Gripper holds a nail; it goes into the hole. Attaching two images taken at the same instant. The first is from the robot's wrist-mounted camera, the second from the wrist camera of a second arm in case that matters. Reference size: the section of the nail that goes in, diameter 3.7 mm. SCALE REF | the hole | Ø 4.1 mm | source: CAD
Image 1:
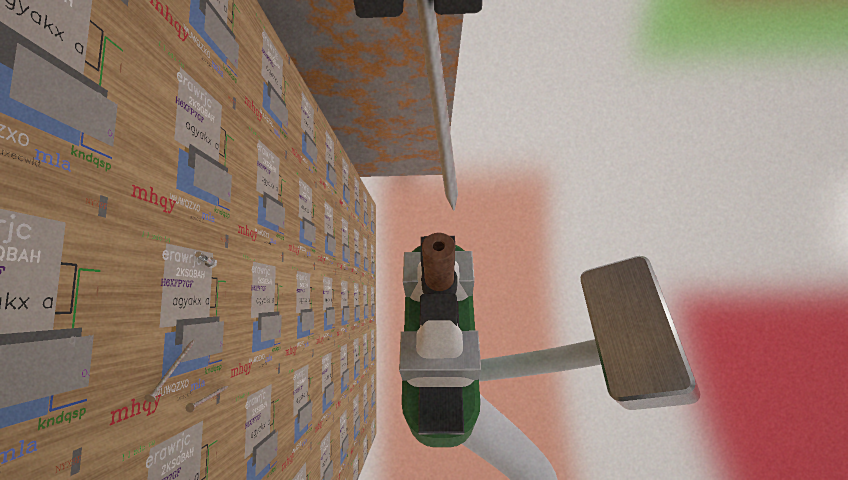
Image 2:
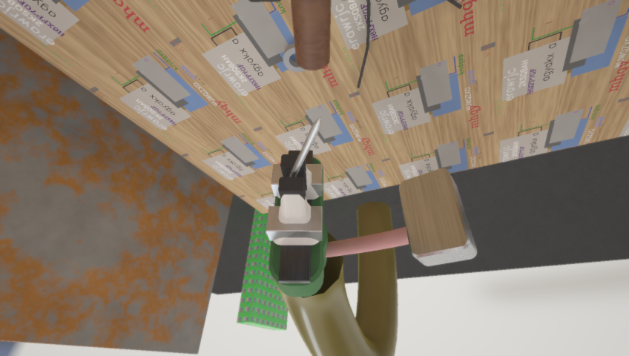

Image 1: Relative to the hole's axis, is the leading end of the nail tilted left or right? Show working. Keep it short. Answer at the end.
Leading end at (453, 210)
50 mm back along its center line: (428, 21)
If it were straight, that would be at (459, 45)
The difference has a component of 31.5 px left
At about 4.94 px/mm, that's 31.5 / 4.94 = 6.4 mm
Its back end leans asin(6.4 / 50) = 7° that way, so its leading end points right
=> right

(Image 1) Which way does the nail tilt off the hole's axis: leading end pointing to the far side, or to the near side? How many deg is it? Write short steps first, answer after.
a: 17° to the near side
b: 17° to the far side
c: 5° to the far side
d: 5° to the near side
If it were straight, the nail would be seen about 38° from end-on
It's seen about 55° from end-on
Its back end leans 55 - 38 = 17° to the far side, so its leading end points to the near side
=> a

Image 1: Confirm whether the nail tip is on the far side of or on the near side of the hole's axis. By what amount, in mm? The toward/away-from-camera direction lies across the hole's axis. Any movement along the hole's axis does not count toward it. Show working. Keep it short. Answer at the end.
Image 1: leading end at (453, 210), hole at (438, 245)
Image 2: leading end at (320, 117), hole at (312, 60)
Let g be the gap along the axis, d the offset away from image 1's camera, and s the offset to the right in image 1
s ≈ 4.9 mm
In image 1 it looks 10.4 mm out along the axis: 0.55 g + 0.84 d - 0.03 s = 10.4
In image 2 it looks 21.5 mm out along the axis: 0.82 g - 0.01 d + 0.58 s = 21.5
Solving: g = 22.7 mm, d = -2.3 mm
=> near side, 2.3 mm

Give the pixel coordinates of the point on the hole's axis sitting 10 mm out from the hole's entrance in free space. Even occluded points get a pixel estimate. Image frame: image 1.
(438, 228)

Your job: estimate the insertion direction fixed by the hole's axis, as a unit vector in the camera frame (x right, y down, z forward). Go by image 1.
[0.04, 0.56, 0.83]

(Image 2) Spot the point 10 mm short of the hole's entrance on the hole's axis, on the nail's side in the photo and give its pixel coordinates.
(313, 83)

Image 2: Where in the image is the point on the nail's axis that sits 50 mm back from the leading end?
(295, 171)

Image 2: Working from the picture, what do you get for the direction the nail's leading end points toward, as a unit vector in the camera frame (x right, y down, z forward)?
[0.26, -0.41, -0.87]

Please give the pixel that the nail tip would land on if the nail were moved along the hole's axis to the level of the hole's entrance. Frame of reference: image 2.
(320, 69)

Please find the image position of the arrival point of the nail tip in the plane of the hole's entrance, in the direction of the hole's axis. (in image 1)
(452, 251)
